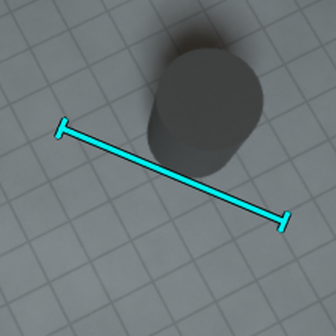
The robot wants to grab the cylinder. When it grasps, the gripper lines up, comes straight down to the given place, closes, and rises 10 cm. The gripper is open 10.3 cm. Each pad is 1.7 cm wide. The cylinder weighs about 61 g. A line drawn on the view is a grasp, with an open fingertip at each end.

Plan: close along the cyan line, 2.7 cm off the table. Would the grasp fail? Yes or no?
Yes
